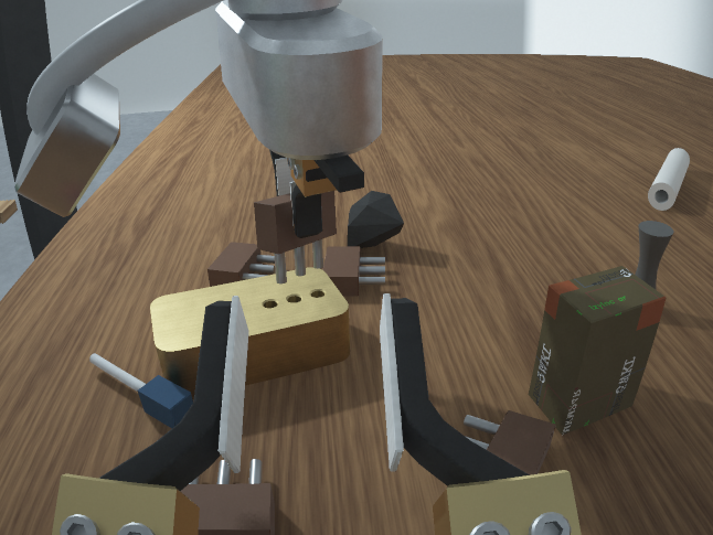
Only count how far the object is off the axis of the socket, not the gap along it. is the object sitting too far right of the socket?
yes

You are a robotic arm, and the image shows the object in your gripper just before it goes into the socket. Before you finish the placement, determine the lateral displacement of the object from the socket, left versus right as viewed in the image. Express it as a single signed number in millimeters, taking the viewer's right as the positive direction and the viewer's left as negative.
+4.0 mm

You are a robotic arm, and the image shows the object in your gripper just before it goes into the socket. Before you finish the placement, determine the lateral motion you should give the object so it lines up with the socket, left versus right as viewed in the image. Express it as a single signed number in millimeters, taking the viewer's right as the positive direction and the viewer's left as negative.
-4.0 mm

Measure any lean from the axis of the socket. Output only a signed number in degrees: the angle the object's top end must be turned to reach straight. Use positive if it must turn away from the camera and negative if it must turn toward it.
-10.9

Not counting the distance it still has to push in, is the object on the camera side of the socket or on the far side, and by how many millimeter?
On the camera side, 10.9 mm.

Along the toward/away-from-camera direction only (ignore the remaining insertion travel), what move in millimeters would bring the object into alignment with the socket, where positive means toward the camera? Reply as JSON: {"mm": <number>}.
{"mm": -10.9}

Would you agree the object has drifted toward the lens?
Yes

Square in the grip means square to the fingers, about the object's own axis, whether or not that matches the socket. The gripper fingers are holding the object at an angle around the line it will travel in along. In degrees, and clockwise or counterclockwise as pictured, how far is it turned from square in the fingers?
28.7 degrees, counterclockwise

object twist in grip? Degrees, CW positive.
-28.7°

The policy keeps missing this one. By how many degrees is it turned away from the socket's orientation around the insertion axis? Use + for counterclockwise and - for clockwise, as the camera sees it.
29.6°

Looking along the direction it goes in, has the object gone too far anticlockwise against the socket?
Yes

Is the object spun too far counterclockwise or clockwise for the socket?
Counterclockwise
